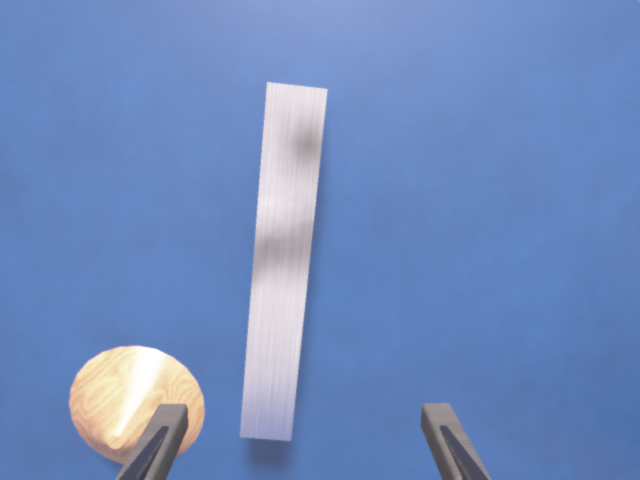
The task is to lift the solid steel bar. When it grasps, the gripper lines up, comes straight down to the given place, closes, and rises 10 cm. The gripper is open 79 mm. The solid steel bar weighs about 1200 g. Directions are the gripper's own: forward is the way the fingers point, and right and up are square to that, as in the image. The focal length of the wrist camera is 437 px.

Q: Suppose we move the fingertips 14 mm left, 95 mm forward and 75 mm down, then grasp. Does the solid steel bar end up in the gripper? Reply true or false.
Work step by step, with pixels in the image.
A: Open fingertips: (213, 432) and (347, 431)
Their height above the table: 10 mm
Way in: clear.
Between the pads: nothing. They close 6 mm to the side of it.
Answer: false

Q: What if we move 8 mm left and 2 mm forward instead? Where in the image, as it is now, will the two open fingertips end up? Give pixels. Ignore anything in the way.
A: (166, 411) and (396, 411)

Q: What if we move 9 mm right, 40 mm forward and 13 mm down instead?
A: (234, 386) and (415, 386)

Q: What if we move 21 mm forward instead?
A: (203, 382) and (407, 382)
